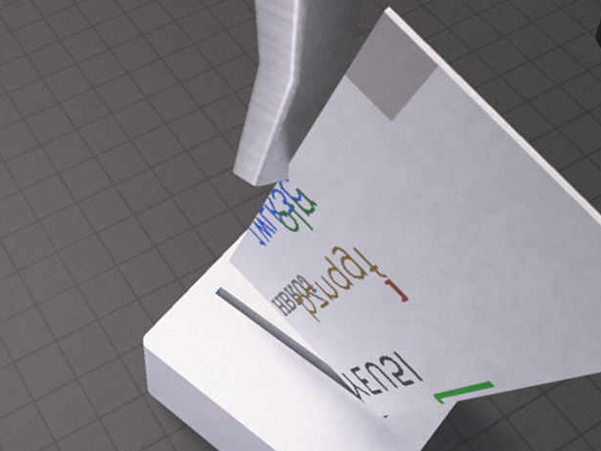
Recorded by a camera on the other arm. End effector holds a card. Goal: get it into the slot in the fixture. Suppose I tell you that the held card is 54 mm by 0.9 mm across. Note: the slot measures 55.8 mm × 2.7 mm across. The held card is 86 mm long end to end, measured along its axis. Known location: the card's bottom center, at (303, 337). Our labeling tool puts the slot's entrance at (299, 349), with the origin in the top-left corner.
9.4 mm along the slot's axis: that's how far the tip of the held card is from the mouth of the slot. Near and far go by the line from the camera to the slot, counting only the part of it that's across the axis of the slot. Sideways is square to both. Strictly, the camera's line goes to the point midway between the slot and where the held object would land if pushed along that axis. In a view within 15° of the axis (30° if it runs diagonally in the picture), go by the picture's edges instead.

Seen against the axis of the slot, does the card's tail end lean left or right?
Right

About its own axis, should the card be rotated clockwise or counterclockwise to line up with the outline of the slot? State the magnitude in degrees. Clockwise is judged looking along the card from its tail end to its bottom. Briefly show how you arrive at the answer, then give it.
Across its bottom, its midline runs from (233, 263) to (375, 411)
Matched to the slot, that would run from (227, 269) to (380, 405)
So it's rolled about 5° clockwise
Final answer: Counterclockwise, 5 degrees

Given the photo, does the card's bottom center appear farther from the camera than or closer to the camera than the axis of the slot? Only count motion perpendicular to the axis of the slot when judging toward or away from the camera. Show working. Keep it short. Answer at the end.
Bottom at (303, 337), slot at (299, 349)
Gap along the axis ≈ 9.4 mm
Pushed straight in, it lands at (296, 352)
Its miss has a component of 3.8 px closer to the camera
Scale that way ≈ 3.39 px/mm
Offset = 3.8 / 3.39 = 1.1 mm
Final answer: Closer

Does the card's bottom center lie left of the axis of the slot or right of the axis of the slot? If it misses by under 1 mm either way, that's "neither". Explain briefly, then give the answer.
Bottom at (303, 337), slot at (299, 349)
Gap along the axis ≈ 9.4 mm
Pushed straight in, it lands at (296, 352)
Its miss has a component of 1.2 px left
Scale that way ≈ 3.84 px/mm
Offset = 1.2 / 3.84 = 0.3 mm
Final answer: neither

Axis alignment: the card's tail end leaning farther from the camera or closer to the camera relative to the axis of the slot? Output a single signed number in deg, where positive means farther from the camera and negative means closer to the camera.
-9

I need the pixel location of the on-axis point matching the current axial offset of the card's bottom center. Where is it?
(306, 333)

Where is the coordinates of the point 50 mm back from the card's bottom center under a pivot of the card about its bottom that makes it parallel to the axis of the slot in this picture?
(359, 214)
